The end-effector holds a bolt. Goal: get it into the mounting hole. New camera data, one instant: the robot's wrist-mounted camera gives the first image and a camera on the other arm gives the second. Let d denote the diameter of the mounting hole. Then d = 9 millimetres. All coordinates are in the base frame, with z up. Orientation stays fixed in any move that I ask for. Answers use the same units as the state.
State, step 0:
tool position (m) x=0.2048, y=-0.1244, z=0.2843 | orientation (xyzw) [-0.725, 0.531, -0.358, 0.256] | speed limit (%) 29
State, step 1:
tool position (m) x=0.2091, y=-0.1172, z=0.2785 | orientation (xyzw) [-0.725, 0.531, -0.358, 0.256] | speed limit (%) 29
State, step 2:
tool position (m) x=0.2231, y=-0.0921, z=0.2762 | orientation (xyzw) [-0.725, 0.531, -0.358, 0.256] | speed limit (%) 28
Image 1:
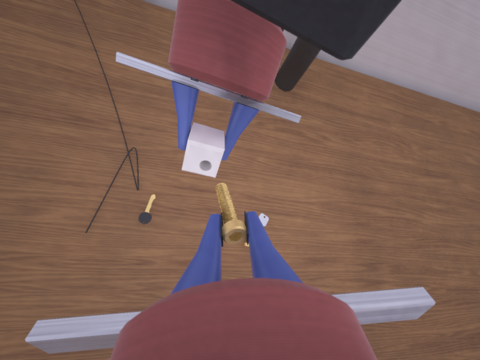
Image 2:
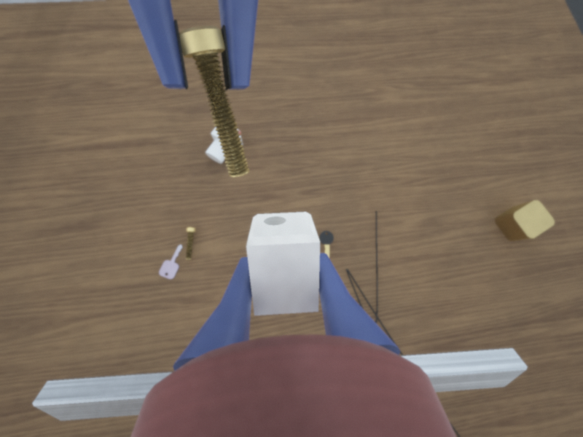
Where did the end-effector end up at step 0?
x=0.2048, y=-0.1244, z=0.2843
